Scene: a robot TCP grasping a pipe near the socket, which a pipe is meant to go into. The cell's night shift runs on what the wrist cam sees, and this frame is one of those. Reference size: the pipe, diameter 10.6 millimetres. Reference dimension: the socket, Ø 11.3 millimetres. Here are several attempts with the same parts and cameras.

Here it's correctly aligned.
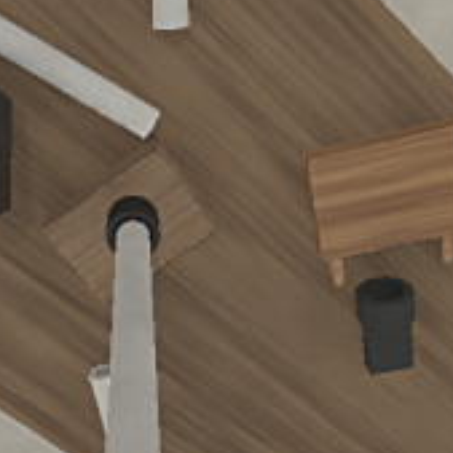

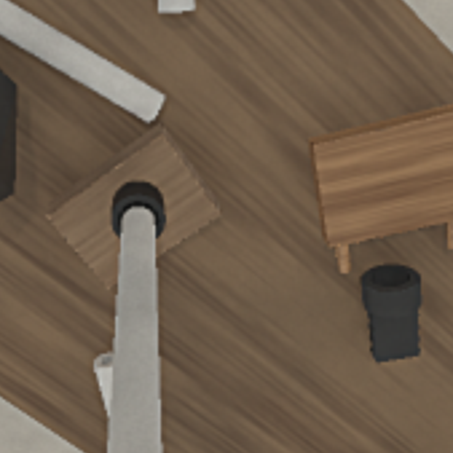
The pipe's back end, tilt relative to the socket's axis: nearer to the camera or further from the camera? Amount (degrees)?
Further, 3 deg
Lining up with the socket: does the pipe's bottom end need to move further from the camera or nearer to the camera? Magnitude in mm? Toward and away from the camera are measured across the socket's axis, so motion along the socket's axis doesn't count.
0.0 mm
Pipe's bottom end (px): (138, 221)
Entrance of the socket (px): (138, 220)
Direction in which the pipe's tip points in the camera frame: [0.01, -0.45, 0.89]
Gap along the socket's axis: 1.3 mm

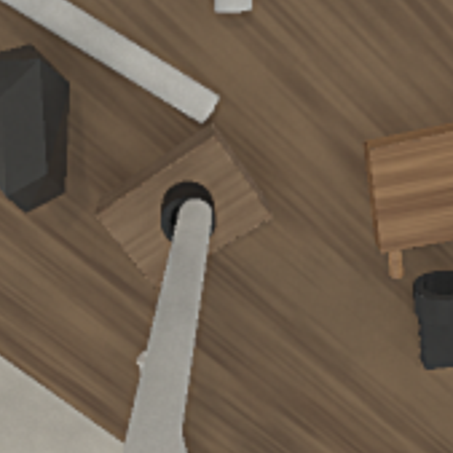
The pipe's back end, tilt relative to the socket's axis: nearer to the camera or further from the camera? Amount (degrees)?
Further, 2 deg
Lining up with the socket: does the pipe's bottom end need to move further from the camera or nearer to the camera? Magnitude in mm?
Further, 3.4 mm
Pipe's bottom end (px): (195, 214)
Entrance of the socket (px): (188, 222)
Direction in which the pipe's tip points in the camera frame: [0.16, -0.47, 0.87]
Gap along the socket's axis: 1.3 mm
